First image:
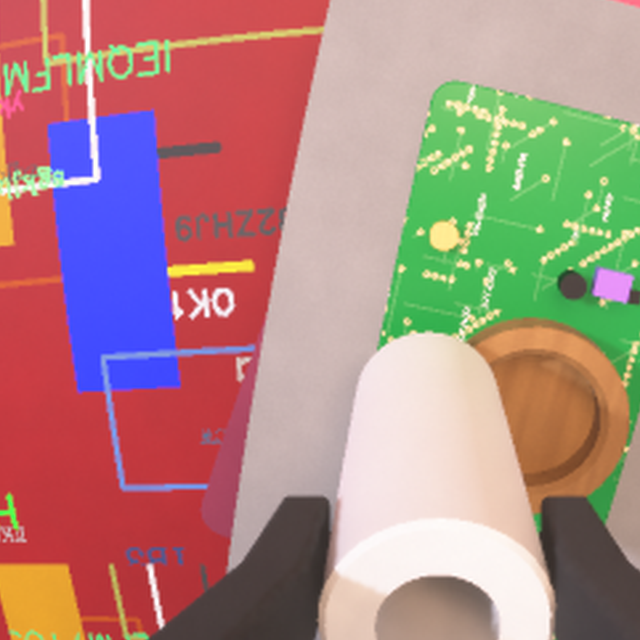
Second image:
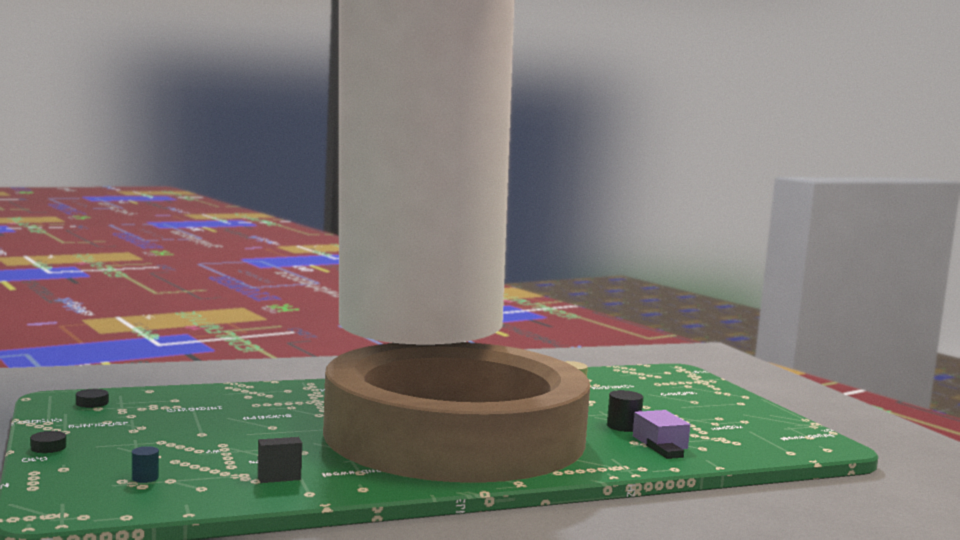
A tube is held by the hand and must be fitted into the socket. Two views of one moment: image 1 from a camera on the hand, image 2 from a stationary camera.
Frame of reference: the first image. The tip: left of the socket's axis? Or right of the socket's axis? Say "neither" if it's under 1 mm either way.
left
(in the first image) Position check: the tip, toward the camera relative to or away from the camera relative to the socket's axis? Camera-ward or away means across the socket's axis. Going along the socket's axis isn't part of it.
toward
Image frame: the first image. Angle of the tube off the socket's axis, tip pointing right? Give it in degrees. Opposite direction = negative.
-1
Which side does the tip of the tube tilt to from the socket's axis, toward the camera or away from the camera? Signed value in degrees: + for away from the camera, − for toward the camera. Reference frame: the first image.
-3
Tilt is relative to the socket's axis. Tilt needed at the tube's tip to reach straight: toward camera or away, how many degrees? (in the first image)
Away, 3°
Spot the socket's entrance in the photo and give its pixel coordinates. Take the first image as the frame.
(533, 424)
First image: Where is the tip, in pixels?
(427, 400)
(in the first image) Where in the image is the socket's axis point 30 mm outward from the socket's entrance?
(546, 463)
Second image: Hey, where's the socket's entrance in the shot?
(458, 371)
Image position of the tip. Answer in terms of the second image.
(421, 321)
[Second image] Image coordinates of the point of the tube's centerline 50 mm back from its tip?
(425, 99)
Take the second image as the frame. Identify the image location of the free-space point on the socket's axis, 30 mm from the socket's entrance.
(466, 224)
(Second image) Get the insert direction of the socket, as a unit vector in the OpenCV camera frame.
[-0.06, 0.98, 0.17]
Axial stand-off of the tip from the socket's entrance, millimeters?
3.8 mm
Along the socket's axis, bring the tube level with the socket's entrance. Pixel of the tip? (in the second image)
(420, 337)
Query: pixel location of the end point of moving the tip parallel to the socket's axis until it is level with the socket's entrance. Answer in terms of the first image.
(427, 396)
